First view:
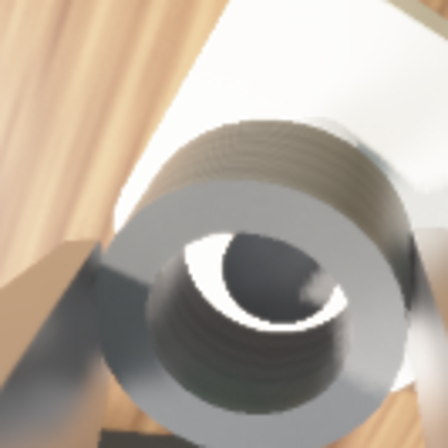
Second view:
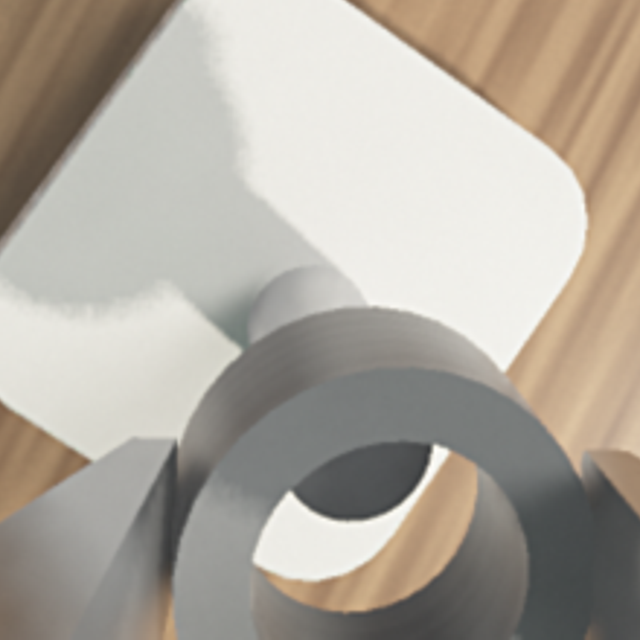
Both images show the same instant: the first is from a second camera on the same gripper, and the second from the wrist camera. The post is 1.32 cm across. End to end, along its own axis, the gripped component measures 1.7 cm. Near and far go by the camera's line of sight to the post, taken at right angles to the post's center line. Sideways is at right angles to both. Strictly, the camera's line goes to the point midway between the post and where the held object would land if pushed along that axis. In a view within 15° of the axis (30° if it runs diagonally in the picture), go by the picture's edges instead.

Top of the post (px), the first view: (278, 273)
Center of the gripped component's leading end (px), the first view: (274, 251)
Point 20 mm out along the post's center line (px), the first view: (248, 363)
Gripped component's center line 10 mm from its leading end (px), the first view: (260, 292)
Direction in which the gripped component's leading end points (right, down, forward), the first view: [0.10, -0.49, 0.87]
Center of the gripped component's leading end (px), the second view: (357, 490)
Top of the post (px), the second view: (356, 444)
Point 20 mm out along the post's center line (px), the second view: (396, 543)
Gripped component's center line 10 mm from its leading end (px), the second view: (375, 539)
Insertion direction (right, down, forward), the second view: [-0.19, -0.02, 0.98]
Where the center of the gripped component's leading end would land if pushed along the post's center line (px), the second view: (355, 484)
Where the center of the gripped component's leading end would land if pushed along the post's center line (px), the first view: (276, 246)
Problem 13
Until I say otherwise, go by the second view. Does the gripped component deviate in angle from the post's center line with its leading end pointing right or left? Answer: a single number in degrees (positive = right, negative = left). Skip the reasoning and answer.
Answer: 0
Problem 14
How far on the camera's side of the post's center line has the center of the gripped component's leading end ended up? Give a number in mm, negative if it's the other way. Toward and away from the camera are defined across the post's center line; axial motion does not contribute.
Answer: -3.1
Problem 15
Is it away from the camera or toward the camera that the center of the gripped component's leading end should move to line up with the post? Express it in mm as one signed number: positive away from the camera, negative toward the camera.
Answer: -3.1
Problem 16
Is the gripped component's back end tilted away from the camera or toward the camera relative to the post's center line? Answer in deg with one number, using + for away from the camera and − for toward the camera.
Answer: 0
